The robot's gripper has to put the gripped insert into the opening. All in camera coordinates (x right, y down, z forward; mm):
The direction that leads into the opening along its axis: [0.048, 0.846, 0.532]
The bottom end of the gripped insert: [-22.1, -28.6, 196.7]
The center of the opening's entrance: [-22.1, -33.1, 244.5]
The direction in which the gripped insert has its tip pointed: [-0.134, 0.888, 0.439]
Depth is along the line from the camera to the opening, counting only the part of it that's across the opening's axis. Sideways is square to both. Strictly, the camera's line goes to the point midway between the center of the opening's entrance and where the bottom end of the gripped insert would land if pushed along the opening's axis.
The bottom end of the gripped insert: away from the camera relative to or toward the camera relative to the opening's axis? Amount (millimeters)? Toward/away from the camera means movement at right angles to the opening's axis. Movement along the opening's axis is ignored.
Toward, 43 mm
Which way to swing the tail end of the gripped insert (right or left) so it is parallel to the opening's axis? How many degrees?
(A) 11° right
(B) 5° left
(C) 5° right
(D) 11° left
D
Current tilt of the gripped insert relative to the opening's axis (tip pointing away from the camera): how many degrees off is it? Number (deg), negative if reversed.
-4
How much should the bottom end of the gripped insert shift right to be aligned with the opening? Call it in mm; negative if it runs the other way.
5
